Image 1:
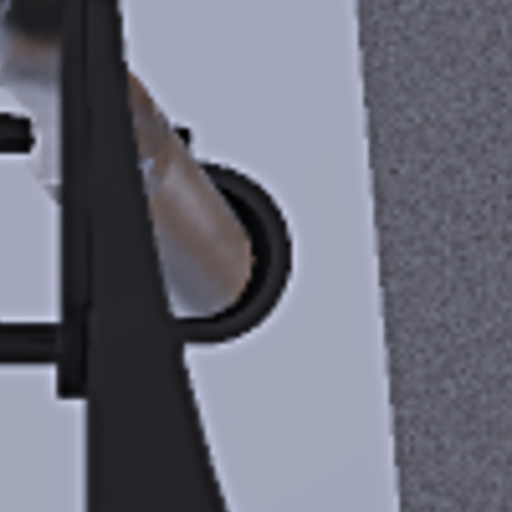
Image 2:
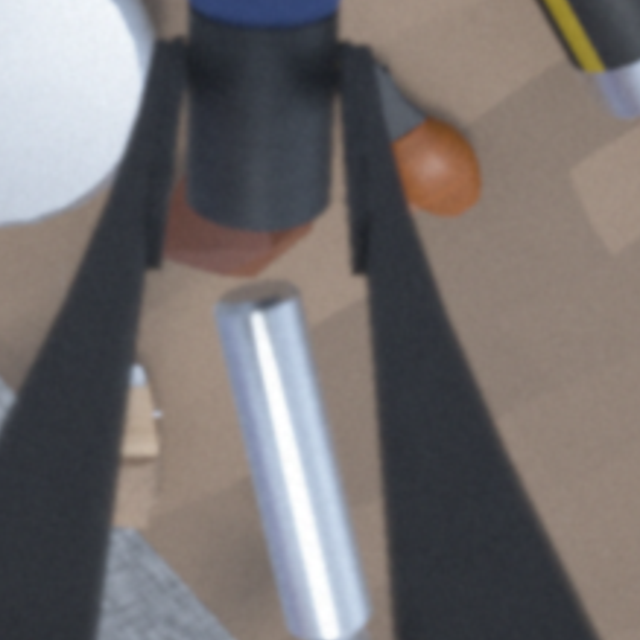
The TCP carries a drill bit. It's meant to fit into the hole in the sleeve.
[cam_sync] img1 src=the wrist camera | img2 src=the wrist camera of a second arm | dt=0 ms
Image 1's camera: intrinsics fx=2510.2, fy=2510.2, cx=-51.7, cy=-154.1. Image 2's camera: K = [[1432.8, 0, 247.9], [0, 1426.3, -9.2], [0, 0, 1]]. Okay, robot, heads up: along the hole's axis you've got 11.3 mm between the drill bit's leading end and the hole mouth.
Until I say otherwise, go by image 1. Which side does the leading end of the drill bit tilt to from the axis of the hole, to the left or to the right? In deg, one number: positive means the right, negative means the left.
14
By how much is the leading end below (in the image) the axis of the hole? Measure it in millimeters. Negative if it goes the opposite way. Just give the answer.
0
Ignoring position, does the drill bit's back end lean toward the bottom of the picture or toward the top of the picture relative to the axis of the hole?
up
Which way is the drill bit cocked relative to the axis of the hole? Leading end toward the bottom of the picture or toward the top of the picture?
down
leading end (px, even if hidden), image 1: [195, 261]
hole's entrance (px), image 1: [202, 254]
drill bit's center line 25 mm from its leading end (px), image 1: [141, 196]
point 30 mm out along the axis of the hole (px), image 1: [232, 274]
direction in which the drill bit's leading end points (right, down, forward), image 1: [0.26, 0.36, 0.90]
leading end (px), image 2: [254, 291]
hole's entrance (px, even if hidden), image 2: [258, 198]
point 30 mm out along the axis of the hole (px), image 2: [251, 418]
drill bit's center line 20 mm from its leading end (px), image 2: [292, 454]
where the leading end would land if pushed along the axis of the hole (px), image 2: [257, 204]
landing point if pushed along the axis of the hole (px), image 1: [185, 254]
